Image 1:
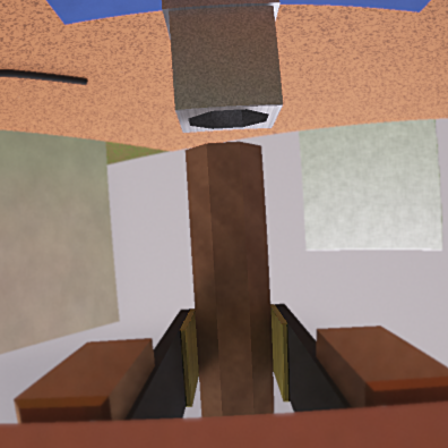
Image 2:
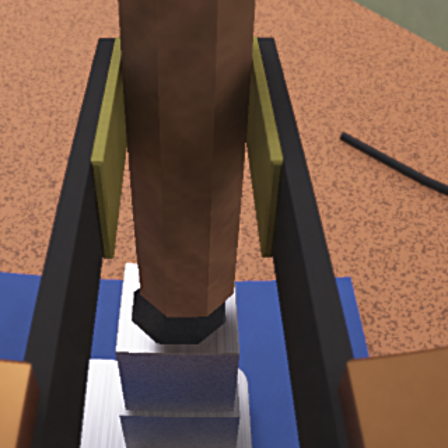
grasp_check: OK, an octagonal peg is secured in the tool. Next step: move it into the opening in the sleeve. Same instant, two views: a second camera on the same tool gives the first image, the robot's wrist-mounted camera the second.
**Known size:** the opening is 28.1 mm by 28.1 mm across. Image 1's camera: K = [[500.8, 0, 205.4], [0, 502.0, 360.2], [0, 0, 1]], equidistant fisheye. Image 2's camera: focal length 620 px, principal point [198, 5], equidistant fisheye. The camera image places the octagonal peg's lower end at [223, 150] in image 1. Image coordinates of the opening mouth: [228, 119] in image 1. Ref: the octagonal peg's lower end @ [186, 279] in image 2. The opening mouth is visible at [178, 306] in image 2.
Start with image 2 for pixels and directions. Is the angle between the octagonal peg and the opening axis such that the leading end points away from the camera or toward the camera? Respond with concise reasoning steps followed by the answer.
Leading end at [186, 279]
50 mm back along its center line: [186, 154]
If it were straight, that would be at [185, 147]
The difference has a component of 6.0 px toward the camera
At about 2.58 px/mm, that's 6.0 / 2.58 = 2.3 mm
Its tail end leans asin(2.3 / 50) = 3° that way, so its leading end points away from the camera
=> Away
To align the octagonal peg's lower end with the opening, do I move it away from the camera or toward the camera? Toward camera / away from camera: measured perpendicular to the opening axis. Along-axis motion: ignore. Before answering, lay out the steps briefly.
Image 2: leading end at [186, 279], opening at [178, 306]
Image 1: leading end at [223, 150], opening at [228, 119]
Let g be the gap along the axis, d the offset away from image 2's camera, and s the offset to the right in image 2
s ≈ 2.6 mm
In image 2 it looks 8.1 mm out along the axis: 0.6 g + 0.8 d - 0.01 s = 8.1
In image 1 it looks 11.3 mm out along the axis: 0.97 g + 0.24 d = 11.3
Solving: g = 11.2 mm, d = 1.7 mm
=> Toward
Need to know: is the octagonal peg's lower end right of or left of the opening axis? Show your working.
Leading end at [186, 279], opening at [178, 306]
Gap along the axis ≈ 11.2 mm
Pushed straight in, it lands at [186, 302]
Its miss has a component of 8.5 px right
Scale that way ≈ 3.32 px/mm
Offset = 8.5 / 3.32 = 2.6 mm
=> Right
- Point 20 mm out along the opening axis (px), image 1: [232, 173]
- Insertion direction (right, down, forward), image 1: [-0.07, -0.97, -0.24]
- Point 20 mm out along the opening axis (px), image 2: [177, 264]
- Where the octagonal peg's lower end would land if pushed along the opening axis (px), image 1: [221, 121]
